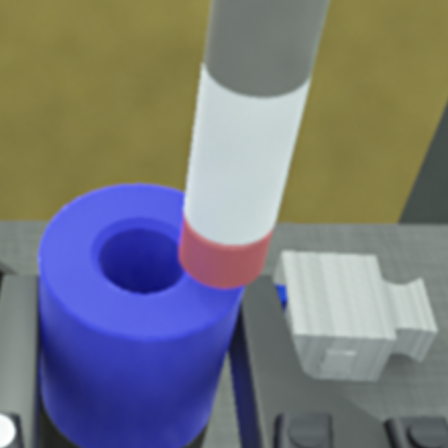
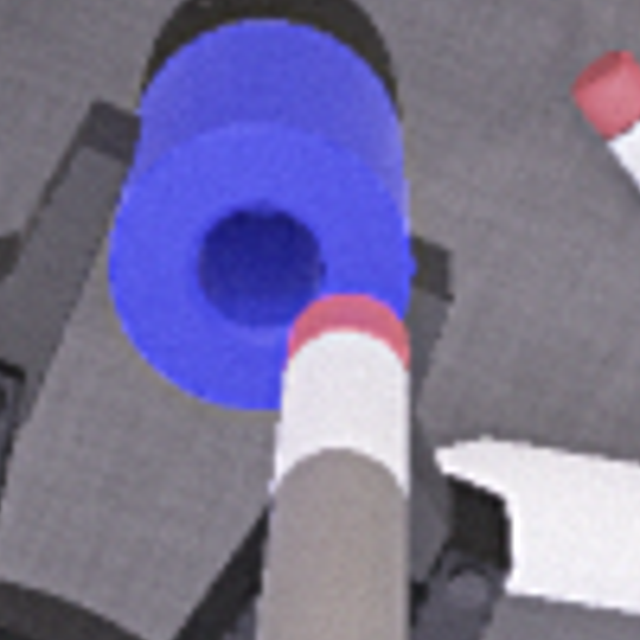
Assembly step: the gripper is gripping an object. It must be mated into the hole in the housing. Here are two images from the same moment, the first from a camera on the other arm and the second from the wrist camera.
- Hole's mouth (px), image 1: (142, 255)
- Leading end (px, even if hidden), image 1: (220, 260)
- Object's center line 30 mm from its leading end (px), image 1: (254, 80)
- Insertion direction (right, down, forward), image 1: [-0.01, 0.63, 0.77]
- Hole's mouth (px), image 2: (260, 273)
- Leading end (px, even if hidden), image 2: (348, 344)
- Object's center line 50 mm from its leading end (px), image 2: (332, 619)
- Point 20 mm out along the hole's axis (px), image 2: (255, 363)
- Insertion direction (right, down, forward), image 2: [0.00, -0.56, 0.83]
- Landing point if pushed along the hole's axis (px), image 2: (348, 336)
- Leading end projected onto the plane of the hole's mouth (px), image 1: (218, 269)
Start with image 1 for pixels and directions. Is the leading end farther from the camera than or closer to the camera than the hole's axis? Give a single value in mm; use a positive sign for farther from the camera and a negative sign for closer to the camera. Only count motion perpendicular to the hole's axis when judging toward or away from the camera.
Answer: -0.3
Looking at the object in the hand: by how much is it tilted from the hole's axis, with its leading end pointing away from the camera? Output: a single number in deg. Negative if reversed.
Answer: +1.7
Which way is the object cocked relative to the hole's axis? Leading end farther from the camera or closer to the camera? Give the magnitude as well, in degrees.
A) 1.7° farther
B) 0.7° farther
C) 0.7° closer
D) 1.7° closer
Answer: A
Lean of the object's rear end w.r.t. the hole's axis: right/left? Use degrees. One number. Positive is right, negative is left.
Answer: -1.2
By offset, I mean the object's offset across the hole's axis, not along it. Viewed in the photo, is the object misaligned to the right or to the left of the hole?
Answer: Right
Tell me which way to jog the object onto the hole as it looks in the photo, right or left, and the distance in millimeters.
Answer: Left, 10.4 millimeters
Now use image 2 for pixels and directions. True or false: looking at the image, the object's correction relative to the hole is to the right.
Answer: False
